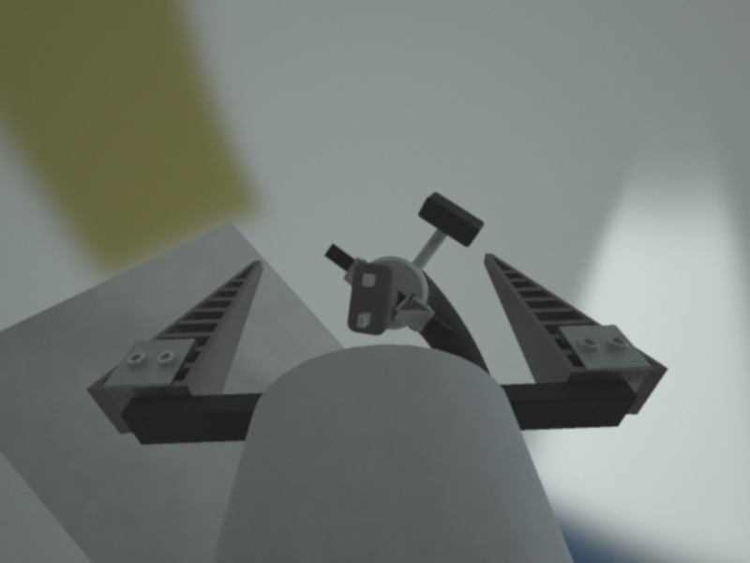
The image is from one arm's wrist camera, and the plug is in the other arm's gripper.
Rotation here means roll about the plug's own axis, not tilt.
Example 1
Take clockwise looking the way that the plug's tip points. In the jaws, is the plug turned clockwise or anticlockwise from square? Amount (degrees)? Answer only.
clockwise, 27.9°
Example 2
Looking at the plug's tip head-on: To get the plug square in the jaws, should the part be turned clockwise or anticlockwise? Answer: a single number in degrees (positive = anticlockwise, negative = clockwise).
-27.9
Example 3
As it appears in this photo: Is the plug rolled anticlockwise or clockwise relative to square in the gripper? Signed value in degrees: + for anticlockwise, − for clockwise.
27.9
